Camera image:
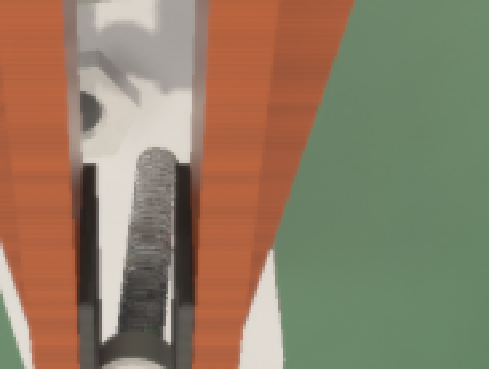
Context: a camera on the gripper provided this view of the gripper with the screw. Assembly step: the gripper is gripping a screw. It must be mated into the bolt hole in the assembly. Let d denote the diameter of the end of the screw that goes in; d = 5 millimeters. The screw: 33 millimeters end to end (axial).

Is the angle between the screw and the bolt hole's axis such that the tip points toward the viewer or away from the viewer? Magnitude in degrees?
toward, 1°

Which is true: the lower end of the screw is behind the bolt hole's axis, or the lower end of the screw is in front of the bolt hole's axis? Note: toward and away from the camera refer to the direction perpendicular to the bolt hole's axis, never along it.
in front

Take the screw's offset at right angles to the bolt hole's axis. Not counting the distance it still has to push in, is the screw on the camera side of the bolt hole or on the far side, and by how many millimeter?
On the camera side, 4.2 mm.
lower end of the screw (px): [158, 162]
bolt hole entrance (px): [74, 116]
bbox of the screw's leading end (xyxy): [136, 146, 179, 178]
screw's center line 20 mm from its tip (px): [144, 291]
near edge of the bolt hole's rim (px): [74, 94]
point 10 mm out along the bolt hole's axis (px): [72, 171]
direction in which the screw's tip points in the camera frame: [0.08, -0.76, 0.64]
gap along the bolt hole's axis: 12.9 mm
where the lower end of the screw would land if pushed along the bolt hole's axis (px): [157, 90]
